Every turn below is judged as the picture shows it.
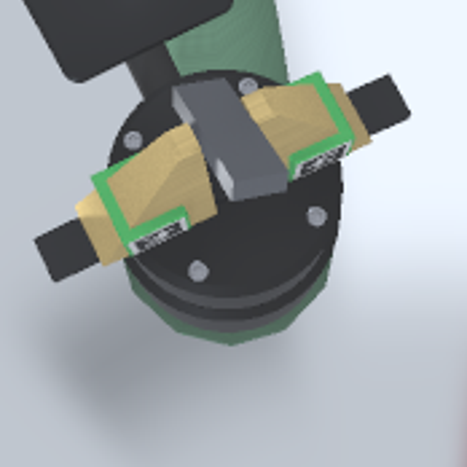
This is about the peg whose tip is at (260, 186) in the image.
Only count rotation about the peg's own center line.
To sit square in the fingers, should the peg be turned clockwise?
No
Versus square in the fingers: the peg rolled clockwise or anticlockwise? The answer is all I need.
Clockwise
